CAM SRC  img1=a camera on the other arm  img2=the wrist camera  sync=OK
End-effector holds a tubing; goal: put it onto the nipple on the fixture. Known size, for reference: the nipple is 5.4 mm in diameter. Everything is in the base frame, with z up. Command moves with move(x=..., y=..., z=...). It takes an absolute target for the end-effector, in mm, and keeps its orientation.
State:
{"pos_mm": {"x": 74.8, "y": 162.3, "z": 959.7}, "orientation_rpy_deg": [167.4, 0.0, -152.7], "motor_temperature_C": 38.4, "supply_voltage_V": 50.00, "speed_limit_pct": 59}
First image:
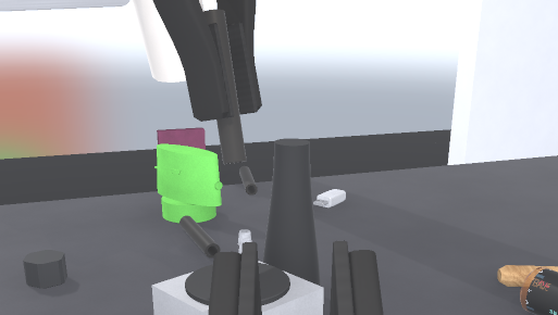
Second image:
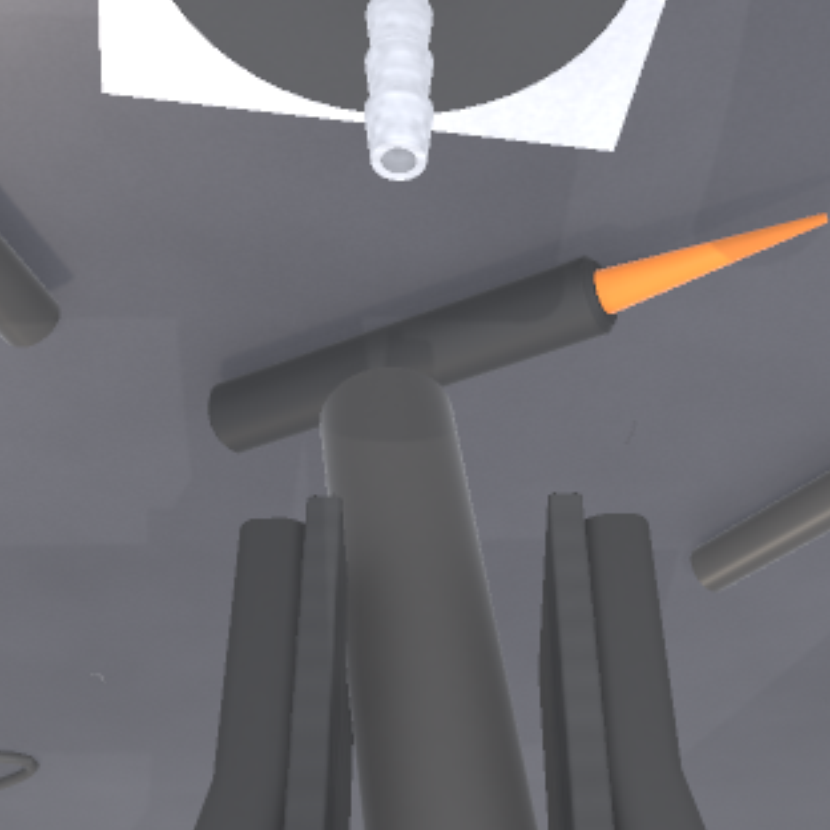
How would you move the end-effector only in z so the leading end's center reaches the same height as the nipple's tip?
move(x=74.8, y=162.3, z=933.5)
